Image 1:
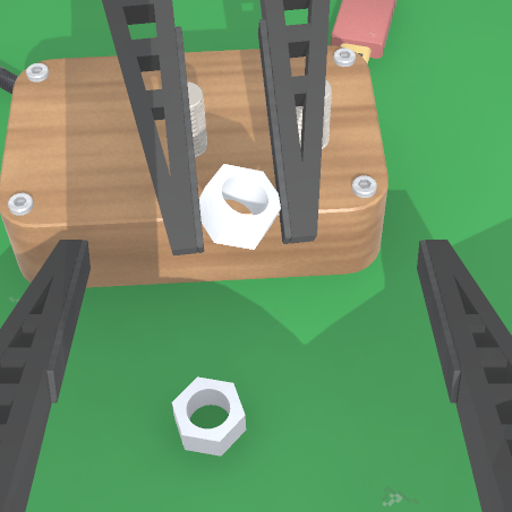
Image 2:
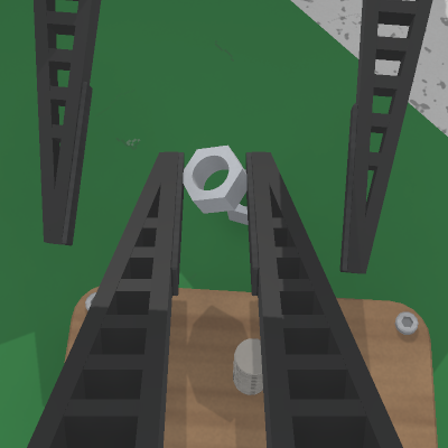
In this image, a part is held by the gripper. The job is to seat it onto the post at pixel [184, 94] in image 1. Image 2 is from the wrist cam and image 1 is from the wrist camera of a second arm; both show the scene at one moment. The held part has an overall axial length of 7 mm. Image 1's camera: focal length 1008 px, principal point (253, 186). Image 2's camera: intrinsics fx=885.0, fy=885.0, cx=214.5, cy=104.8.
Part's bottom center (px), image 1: (232, 218)
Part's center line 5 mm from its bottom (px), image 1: (241, 201)
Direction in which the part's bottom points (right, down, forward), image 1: [-0.34, 0.61, 0.71]
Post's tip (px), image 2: (253, 356)
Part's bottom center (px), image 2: (221, 186)
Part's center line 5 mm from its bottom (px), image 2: (213, 176)
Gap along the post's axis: 4.6 mm
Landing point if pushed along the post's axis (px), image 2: (221, 195)
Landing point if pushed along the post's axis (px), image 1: (233, 233)
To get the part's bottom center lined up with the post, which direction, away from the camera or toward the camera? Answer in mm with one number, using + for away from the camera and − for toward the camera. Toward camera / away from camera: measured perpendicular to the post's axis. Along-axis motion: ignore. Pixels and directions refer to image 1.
36.8
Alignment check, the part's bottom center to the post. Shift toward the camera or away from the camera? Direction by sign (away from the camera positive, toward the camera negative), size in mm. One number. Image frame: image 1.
36.8
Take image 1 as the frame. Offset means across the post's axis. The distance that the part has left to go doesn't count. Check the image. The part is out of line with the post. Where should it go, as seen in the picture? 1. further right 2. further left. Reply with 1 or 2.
2
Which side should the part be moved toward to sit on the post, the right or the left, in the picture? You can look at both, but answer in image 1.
left
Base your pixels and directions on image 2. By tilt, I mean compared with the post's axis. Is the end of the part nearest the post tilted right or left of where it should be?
right
